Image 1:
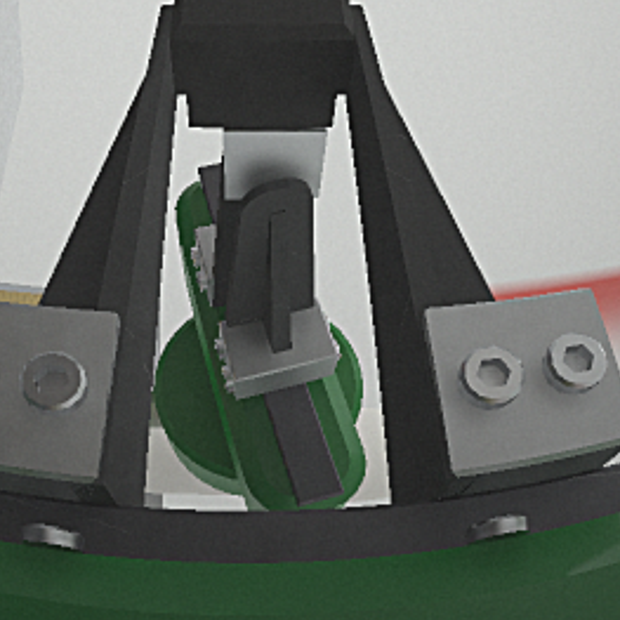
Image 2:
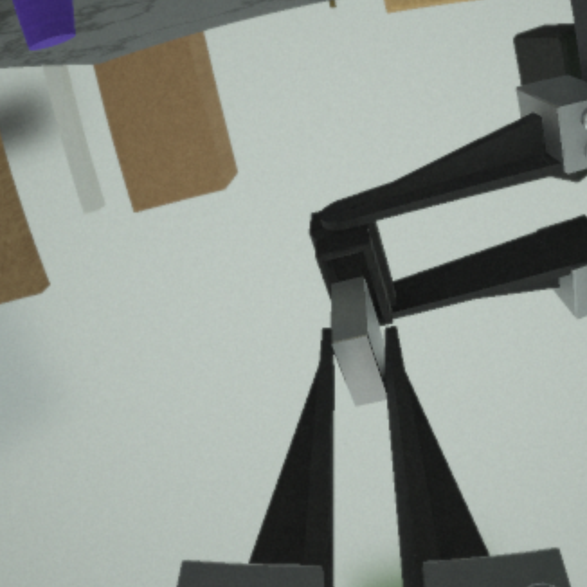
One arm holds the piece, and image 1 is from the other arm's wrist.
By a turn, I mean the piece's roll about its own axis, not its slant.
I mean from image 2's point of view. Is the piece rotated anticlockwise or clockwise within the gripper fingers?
anticlockwise

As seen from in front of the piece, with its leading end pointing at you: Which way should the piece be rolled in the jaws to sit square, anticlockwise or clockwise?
anticlockwise

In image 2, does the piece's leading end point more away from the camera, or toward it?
away

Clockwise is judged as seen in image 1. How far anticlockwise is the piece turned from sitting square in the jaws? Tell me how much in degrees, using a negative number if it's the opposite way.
-15

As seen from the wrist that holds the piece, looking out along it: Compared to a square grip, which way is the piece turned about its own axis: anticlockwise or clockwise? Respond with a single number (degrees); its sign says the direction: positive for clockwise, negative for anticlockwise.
-15
